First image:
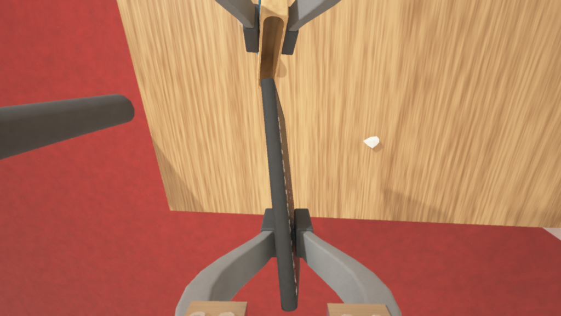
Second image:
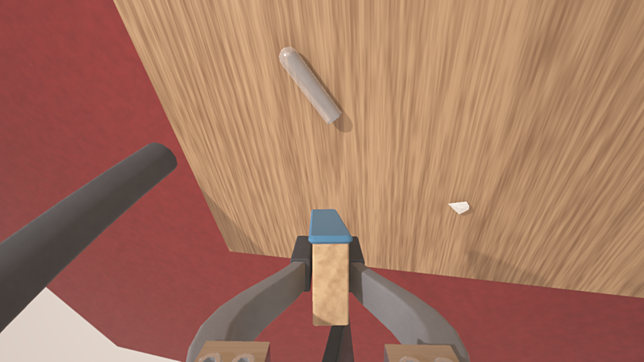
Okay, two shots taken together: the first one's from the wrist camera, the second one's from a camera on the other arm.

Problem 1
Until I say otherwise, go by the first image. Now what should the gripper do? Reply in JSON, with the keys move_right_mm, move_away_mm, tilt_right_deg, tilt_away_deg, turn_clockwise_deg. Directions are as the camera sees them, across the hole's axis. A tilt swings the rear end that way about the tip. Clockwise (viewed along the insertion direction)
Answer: {"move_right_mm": -4.4, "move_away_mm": -3.4, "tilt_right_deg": -6, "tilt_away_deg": -3, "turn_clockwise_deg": 14}
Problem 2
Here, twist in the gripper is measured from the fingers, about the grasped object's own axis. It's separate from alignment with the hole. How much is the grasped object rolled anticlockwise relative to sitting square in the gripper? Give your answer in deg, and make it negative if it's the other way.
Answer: 4.5
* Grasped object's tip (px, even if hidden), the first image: (275, 103)
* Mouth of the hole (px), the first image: (269, 60)
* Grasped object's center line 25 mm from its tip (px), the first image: (278, 139)
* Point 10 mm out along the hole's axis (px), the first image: (268, 74)
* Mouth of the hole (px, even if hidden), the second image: (326, 284)
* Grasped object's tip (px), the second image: (335, 335)
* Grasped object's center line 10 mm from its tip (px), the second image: (337, 352)
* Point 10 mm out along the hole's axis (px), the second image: (326, 303)
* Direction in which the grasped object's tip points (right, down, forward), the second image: [-0.11, -0.99, -0.07]
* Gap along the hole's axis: 29.6 mm
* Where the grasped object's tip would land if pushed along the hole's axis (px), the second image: (334, 282)
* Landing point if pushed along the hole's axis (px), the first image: (275, 64)
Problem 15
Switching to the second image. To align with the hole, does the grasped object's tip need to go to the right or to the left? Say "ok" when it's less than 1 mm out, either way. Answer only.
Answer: Left
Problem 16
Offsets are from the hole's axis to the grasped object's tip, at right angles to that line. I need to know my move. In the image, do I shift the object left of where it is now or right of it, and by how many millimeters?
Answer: Left of it, 4.5 mm
